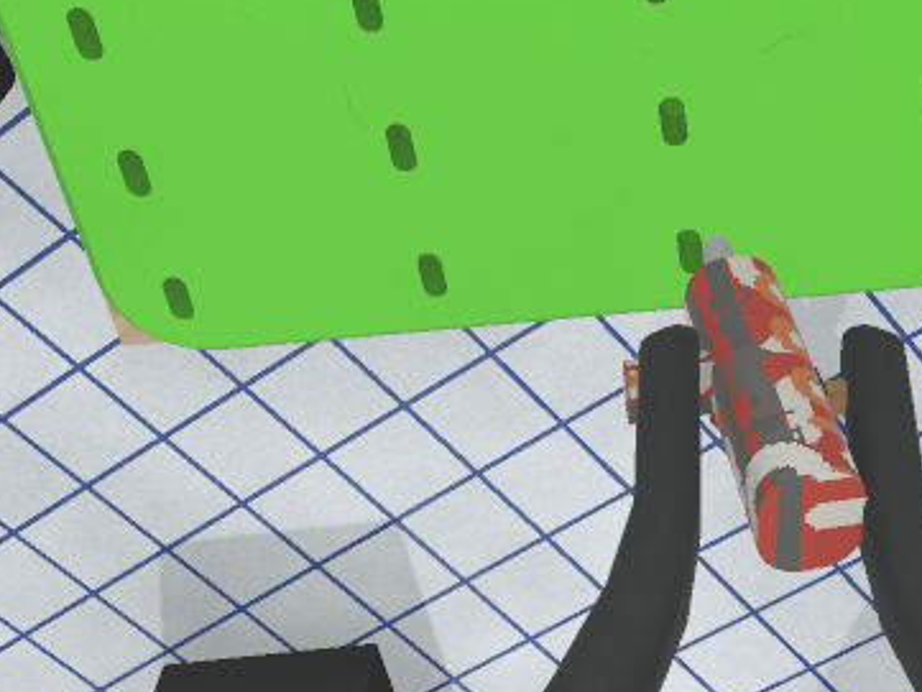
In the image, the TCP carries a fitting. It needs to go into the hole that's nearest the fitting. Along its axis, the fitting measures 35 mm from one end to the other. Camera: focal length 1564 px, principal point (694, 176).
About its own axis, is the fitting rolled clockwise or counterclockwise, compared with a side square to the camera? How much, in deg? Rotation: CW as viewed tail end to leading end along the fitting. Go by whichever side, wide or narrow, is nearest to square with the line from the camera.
clockwise, 17 degrees

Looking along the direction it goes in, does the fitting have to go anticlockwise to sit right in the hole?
Yes

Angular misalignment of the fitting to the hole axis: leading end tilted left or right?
left

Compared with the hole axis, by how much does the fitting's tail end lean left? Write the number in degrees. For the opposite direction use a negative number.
-11

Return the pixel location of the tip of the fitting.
(716, 260)

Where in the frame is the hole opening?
(673, 121)

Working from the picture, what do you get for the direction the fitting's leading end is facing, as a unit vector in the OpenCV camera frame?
[-0.19, -0.50, 0.84]

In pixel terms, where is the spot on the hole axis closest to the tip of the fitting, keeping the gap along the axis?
(671, 264)

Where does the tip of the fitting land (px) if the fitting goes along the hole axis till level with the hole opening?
(712, 118)
